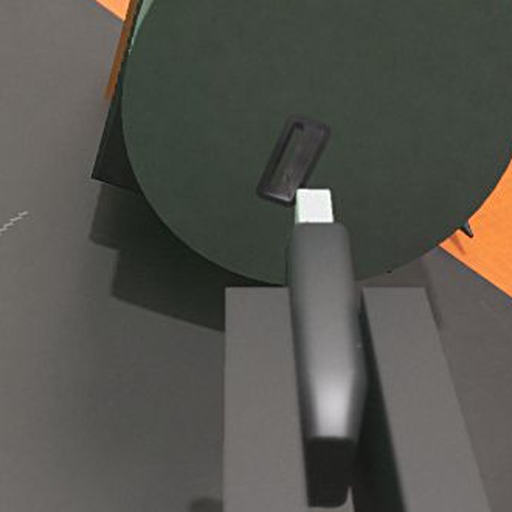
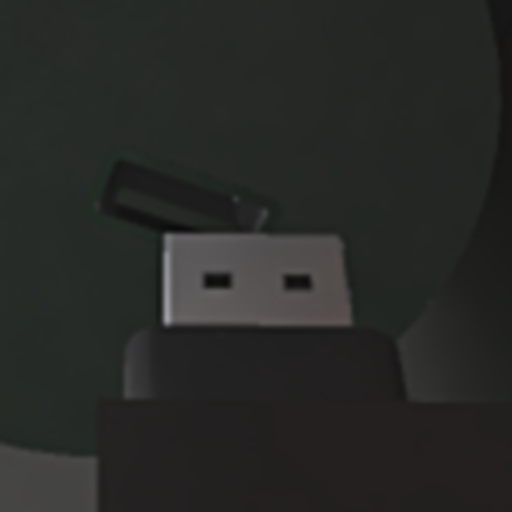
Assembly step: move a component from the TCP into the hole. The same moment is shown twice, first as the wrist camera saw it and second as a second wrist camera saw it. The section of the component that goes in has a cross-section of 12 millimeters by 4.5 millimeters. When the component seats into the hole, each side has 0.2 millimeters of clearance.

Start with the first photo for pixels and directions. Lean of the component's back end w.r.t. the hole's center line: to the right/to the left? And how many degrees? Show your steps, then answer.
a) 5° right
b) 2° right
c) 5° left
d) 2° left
Tip at (310,226)
30 mm back along its center line: (320,371)
If it were straight, that would be at (329,374)
The difference has a component of 8.8 px to the left
At about 8.9 px/mm, that's 8.8 / 8.9 = 1.0 mm
Its back end leans asin(1.0 / 30) = 2° that way, so its tip points to the right
So: d
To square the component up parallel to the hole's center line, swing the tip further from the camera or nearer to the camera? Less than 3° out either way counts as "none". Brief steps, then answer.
If it were straight, the component would be seen about 34° from end-on
It's seen about 32° from end-on
Its back end leans 34 - 32 = 2° nearer to the camera, so its tip points further from the camera
So: none
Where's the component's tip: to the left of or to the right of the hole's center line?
right
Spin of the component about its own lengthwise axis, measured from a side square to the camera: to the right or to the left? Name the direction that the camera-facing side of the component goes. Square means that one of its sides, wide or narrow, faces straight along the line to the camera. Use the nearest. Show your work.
Across its tip, its midline runs from (294,226) to (326,227)
Square to the camera, that would run from (294,228) to (326,225)
So it's rolled about 7° to the right
So: right
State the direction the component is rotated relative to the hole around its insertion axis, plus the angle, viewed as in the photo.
counterclockwise, 20°
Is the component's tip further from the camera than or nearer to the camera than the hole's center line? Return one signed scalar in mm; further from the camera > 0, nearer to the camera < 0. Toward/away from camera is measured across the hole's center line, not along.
4.7
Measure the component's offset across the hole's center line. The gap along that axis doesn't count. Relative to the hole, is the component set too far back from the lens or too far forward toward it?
Too far back from the lens, 4.7 mm.
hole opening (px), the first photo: (292,162)
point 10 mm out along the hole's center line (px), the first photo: (296,199)
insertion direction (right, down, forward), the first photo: [0.00, -0.70, 0.72]
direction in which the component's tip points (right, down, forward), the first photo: [0.04, -0.68, 0.73]
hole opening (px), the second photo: (182,210)
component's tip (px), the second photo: (251,260)
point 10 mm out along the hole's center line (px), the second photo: (186,284)
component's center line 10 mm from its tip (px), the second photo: (258,349)
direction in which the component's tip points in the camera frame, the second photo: [0.01, -0.72, 0.69]
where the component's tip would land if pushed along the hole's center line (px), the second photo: (241,184)
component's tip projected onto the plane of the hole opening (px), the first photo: (305,189)
